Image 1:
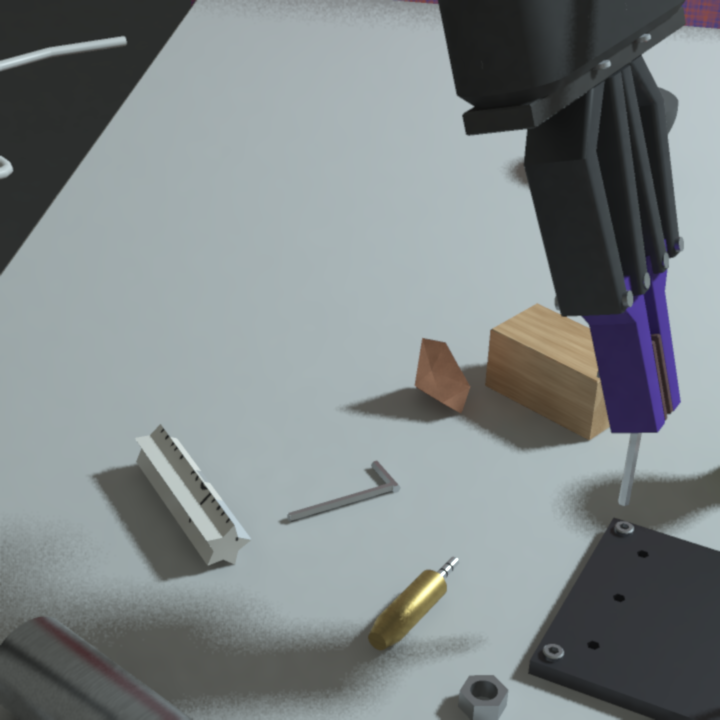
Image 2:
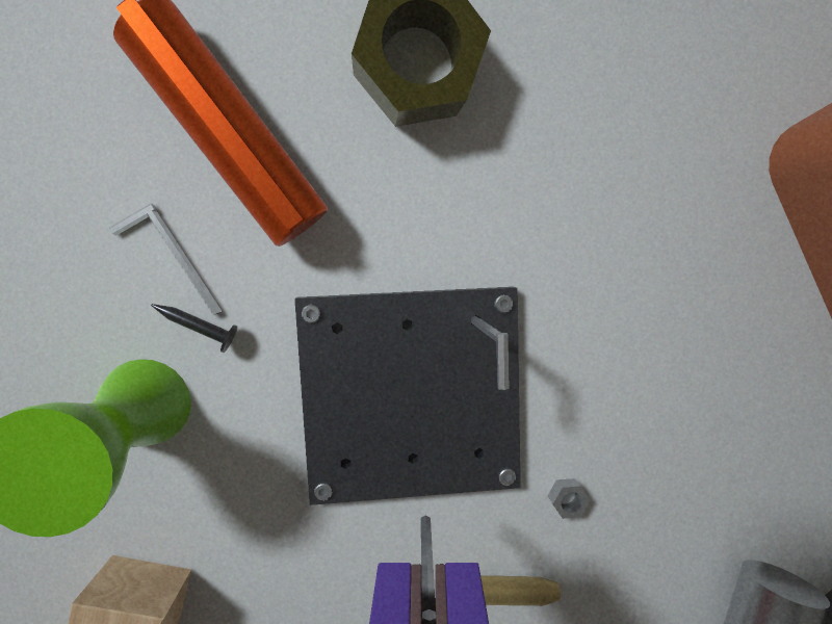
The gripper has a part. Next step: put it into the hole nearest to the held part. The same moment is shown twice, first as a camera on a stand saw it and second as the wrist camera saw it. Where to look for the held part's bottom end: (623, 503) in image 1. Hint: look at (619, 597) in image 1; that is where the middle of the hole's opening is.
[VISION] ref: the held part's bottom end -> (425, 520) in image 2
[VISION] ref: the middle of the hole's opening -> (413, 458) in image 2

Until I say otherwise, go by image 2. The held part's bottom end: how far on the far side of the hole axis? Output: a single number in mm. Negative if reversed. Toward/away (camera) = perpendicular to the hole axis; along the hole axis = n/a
3.4
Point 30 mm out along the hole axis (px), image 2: (421, 497)
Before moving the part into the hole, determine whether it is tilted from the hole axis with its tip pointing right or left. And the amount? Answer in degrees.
Right, 4.9 degrees
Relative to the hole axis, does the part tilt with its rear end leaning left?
Yes
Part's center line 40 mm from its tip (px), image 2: (429, 616)
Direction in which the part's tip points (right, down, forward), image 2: [0.00, -0.13, 0.99]
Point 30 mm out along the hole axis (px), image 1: (631, 525)
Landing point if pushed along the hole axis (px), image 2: (414, 466)
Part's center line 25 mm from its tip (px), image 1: (635, 434)
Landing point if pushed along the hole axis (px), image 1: (608, 595)
